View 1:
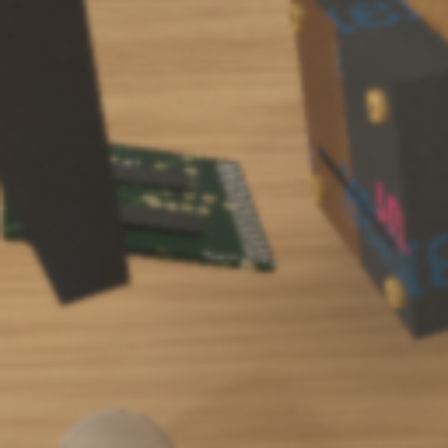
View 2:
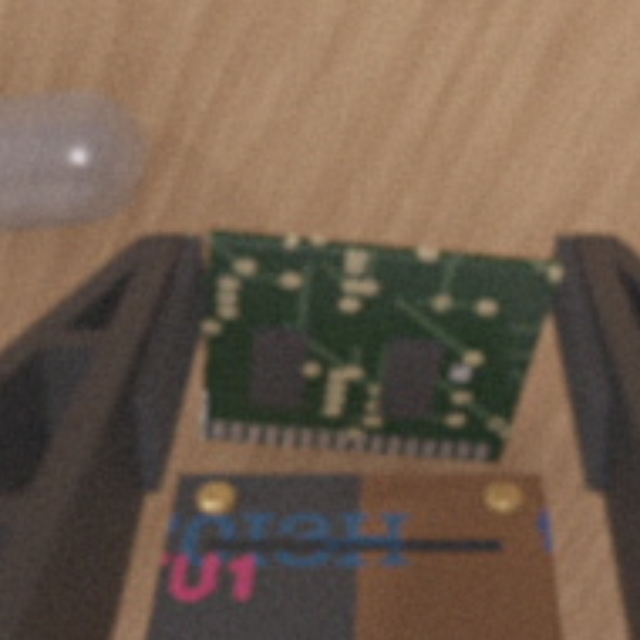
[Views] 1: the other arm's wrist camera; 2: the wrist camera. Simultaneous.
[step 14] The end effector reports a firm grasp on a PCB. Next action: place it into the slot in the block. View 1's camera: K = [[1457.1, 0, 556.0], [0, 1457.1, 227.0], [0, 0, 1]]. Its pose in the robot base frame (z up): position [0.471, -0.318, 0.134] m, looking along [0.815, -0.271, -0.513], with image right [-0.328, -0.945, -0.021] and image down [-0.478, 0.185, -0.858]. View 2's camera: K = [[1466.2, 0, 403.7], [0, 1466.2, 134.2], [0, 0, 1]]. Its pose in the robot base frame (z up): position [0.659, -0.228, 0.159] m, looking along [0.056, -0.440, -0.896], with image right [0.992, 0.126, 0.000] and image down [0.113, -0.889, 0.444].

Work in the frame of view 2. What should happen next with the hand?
Swing the PCB's tail end 6° left and 21° to the far side, pivoting on its leading end. Shift the PCB 1.0 mm to the far side. Then push it straight in.
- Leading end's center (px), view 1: [256, 214]
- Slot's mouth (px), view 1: [354, 195]
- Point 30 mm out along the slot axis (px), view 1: [163, 243]
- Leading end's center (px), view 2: [351, 446]
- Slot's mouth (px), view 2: [354, 545]
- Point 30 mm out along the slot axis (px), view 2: [350, 338]
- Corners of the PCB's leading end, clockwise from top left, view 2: [201, 428], [499, 452], [499, 464], [200, 440]
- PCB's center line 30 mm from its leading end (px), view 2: [379, 291]
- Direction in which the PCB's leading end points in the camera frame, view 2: [-0.12, 0.67, 0.73]
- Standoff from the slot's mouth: 15.7 mm
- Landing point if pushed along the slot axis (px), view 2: [353, 551]
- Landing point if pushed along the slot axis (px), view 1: [354, 190]
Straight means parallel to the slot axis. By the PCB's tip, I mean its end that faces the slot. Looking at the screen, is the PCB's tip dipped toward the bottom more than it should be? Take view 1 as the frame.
Yes
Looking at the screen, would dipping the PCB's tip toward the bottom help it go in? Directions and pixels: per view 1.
No
